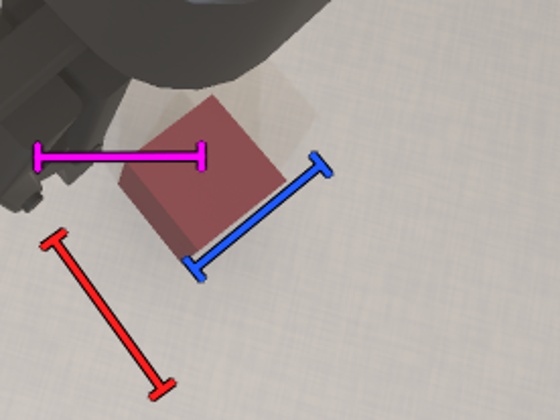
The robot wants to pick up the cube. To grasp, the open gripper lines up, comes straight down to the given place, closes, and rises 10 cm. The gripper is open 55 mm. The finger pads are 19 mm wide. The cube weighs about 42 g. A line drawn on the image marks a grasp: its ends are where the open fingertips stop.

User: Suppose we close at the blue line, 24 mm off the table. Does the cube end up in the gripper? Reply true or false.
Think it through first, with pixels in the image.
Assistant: Open fingertips: (194, 269) and (321, 164)
Way in: clear.
The fingers overlap it by 12 mm from their tips.
Width at the pads: 35 mm
Once gripped, the pads press on it head-on.
Weight: about 42 g
Center of mass: (196, 182), 16 mm horizontally from the middle of where it's gripped
The pads can hold that.
Answer: true
